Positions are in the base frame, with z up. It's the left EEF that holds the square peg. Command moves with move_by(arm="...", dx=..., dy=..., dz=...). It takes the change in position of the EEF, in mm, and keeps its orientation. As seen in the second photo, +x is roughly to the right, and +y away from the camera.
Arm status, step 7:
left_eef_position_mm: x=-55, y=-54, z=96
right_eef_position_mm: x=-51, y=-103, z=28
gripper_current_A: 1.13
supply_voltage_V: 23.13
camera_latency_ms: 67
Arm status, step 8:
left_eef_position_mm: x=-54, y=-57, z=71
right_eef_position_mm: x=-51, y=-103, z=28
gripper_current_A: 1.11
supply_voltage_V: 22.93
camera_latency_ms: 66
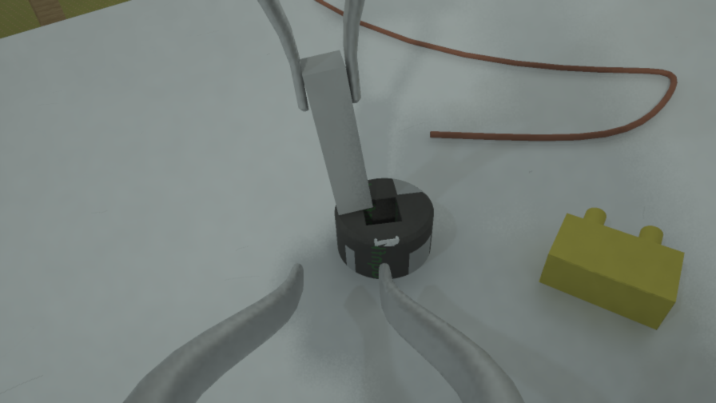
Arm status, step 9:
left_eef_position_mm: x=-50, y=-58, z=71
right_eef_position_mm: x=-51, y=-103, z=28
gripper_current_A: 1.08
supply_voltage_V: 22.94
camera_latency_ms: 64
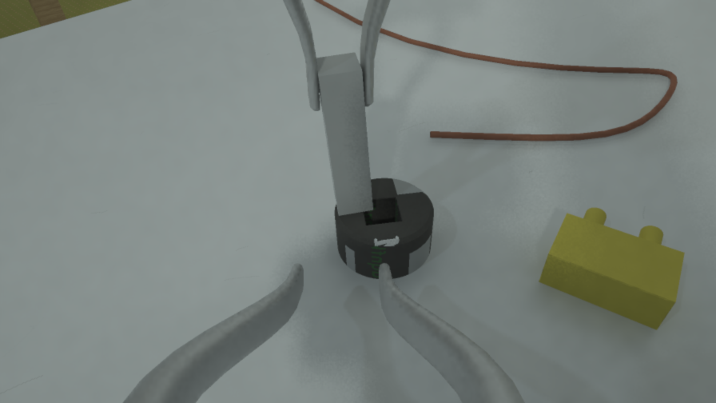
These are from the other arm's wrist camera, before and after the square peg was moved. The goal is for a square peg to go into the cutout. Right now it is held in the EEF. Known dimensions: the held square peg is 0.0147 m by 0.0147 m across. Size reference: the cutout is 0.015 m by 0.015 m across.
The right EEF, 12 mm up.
move_by(arm="right", dx=0, dy=0, dz=12)
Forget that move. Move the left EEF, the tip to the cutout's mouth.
move_by(arm="left", dx=12, dy=-5, dz=-1)
